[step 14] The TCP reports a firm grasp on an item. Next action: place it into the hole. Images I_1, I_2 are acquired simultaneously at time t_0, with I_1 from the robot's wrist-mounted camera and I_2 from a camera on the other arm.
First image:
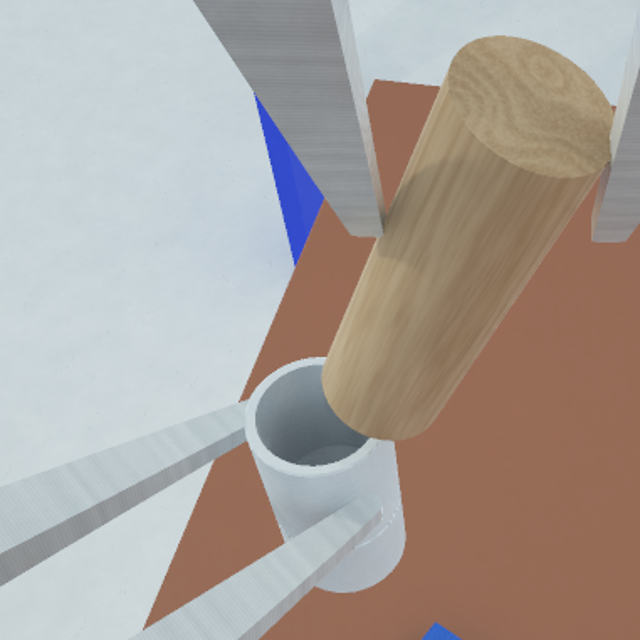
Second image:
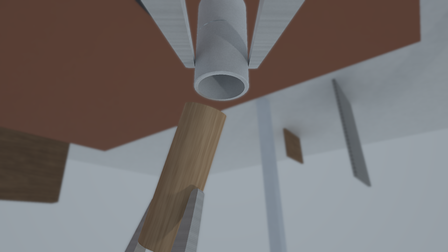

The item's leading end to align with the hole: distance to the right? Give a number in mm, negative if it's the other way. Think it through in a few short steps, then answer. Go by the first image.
Tip at (383,385), hole at (317,413)
Gap along the axis ≈ 7.3 mm
Pushed straight in, it lands at (386,408)
Its miss has a component of 68.8 px to the right
Scale that way ≈ 5.45 px/mm
Offset = 68.8 / 5.45 = 12.6 mm
So: -12.6

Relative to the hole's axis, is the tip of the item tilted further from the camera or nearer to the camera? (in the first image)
further

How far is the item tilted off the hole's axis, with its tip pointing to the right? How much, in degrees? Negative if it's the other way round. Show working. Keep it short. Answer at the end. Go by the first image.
Tip at (383,385)
50 mm back along its center line: (482,201)
If it were straight, that would be at (353,164)
The difference has a component of 119.1 px to the right
At about 7.4 px/mm, that's 119.1 / 7.4 = 16.1 mm
Its tail end leans asin(16.1 / 50) = 19° that way, so its tip points to the left
So: -19

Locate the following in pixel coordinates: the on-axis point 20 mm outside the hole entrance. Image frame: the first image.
(300,345)

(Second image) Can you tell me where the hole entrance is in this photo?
(221,87)

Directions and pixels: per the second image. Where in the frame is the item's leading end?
(206,110)

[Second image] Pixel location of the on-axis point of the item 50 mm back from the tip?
(173,207)

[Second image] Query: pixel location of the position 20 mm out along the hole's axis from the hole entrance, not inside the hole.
(221,125)

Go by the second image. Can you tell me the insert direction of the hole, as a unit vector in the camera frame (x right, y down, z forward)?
[0.01, -0.92, 0.40]

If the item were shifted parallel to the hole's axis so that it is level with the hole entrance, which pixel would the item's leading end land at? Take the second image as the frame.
(206,97)

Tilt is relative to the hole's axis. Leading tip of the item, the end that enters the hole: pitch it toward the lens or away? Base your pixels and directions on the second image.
Away
